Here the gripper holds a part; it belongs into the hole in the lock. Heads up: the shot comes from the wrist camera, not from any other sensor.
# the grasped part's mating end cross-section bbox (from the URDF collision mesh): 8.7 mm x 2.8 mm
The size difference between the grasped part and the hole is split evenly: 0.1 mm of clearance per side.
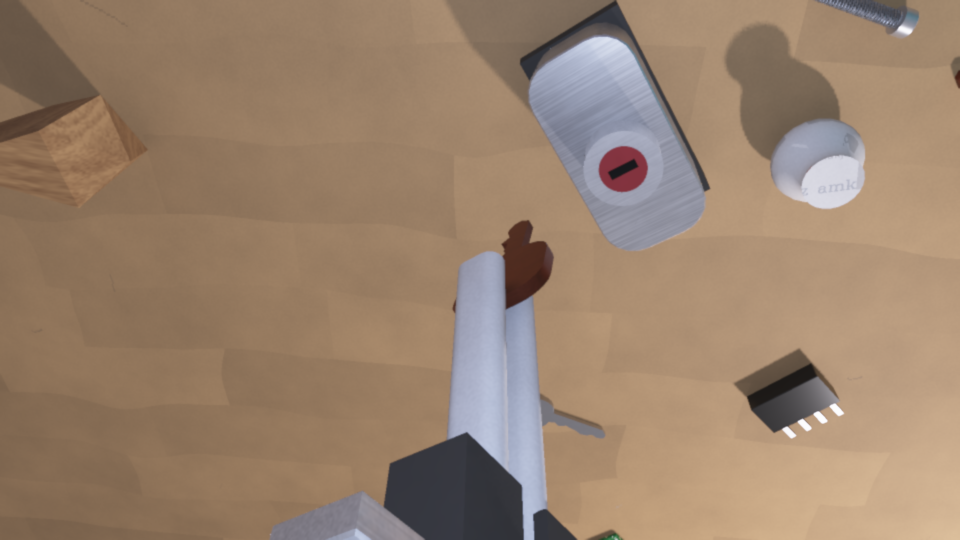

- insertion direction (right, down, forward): [0.17, -0.45, 0.88]
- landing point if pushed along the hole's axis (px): [522, 220]
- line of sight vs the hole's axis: 18.6 degrees
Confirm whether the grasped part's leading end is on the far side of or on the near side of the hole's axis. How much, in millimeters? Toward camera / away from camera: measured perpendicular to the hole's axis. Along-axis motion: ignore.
20.8 mm to the far side
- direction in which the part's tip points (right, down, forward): [0.17, -0.44, 0.88]
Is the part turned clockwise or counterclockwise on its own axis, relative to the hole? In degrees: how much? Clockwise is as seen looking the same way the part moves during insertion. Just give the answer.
0.0 degrees
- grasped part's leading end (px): [520, 226]
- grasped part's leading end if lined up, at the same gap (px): [623, 174]
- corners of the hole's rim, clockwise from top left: [607, 172], [634, 158], [638, 166], [612, 180]
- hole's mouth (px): [623, 169]
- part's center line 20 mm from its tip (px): [512, 252]
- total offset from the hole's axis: 35.7 mm
